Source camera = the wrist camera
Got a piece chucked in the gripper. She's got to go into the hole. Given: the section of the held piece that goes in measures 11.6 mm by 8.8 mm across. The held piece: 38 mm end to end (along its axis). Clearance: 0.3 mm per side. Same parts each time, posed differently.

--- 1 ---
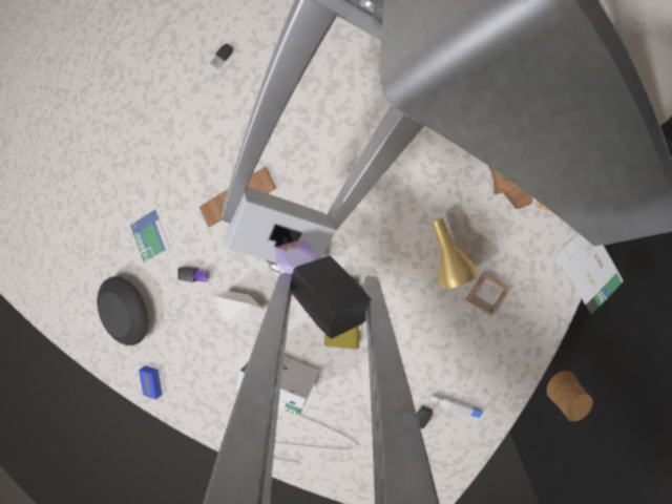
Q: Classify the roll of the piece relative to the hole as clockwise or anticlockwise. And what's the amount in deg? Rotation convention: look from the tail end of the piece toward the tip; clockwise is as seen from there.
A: anticlockwise, 23.8 deg
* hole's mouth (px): (285, 236)

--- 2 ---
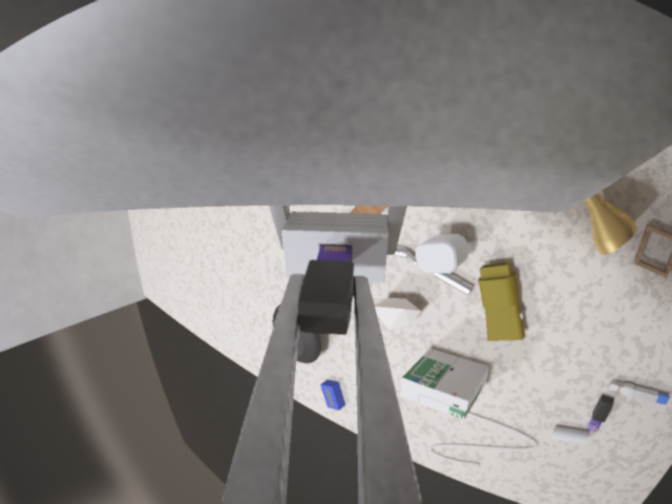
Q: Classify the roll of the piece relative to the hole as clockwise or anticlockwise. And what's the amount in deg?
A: 0.0 deg
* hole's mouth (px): (335, 253)

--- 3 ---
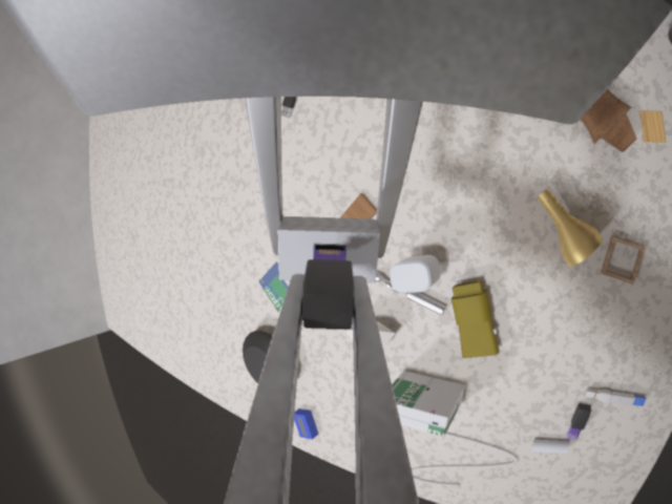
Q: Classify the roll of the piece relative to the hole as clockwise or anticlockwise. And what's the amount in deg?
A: 0.0 deg
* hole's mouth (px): (329, 253)

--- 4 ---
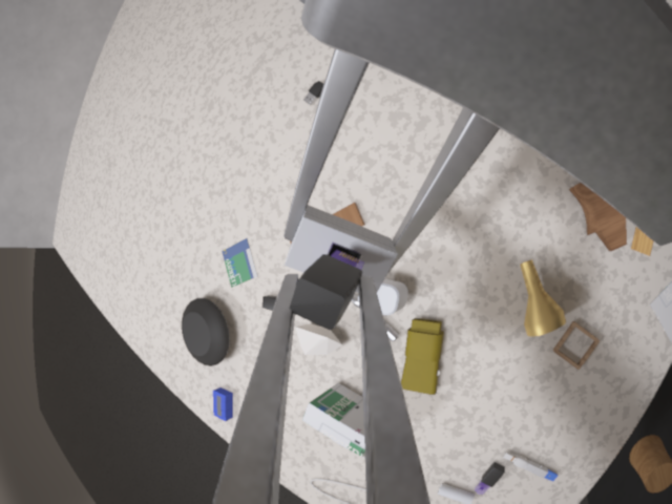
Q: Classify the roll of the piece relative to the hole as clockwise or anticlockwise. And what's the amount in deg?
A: anticlockwise, 4.4 deg
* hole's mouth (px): (343, 256)

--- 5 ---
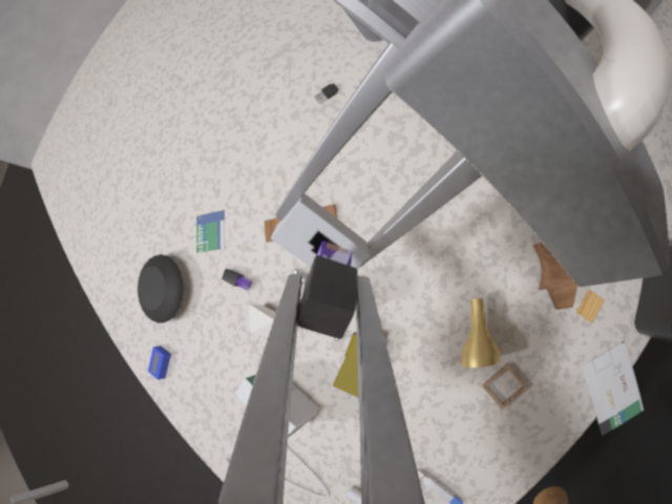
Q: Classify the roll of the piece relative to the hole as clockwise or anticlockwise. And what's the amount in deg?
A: anticlockwise, 19.8 deg
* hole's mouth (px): (324, 244)

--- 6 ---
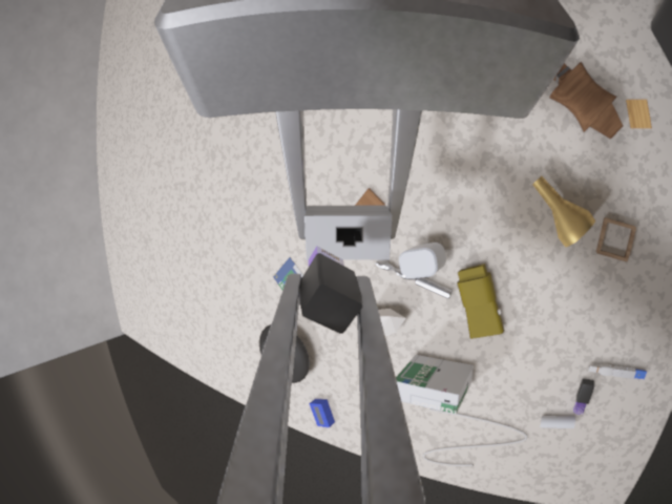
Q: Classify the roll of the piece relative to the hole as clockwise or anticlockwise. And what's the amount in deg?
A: clockwise, 31.5 deg
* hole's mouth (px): (349, 234)
